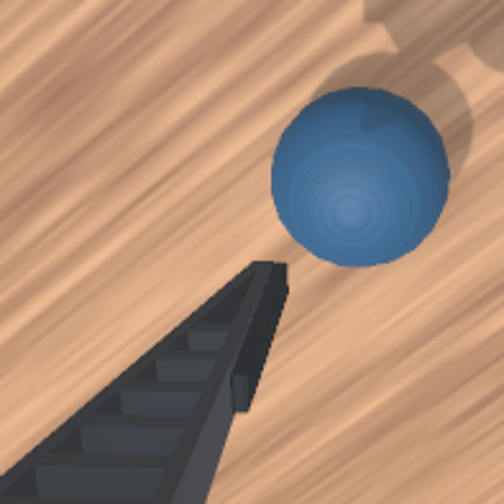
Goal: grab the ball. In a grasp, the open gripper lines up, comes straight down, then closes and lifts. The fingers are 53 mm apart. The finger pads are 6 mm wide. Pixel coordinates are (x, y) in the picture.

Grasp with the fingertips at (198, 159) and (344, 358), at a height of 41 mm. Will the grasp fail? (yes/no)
yes
